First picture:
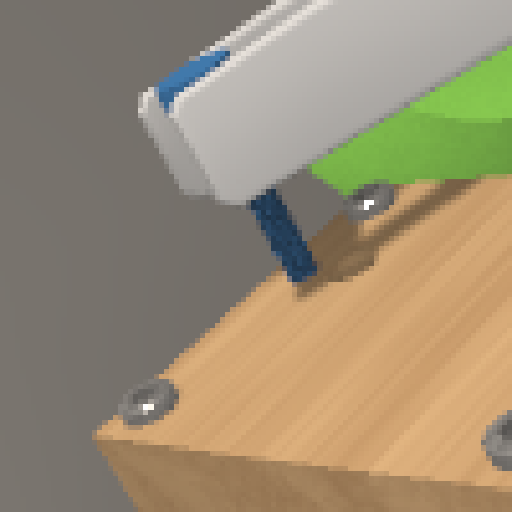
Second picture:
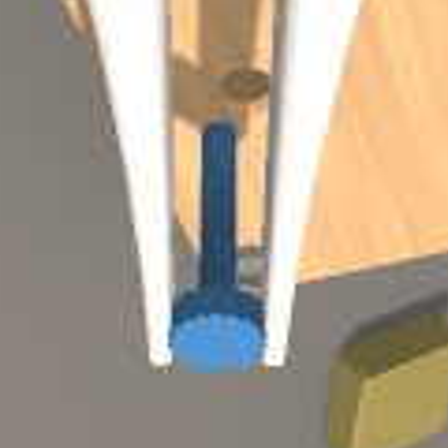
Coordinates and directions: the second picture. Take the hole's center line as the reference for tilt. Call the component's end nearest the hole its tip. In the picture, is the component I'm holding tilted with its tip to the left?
No
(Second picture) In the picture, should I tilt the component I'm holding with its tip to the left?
Yes
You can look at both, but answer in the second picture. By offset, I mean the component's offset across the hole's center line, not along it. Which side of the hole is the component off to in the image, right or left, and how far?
Left, 3 mm
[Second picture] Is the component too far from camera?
Yes
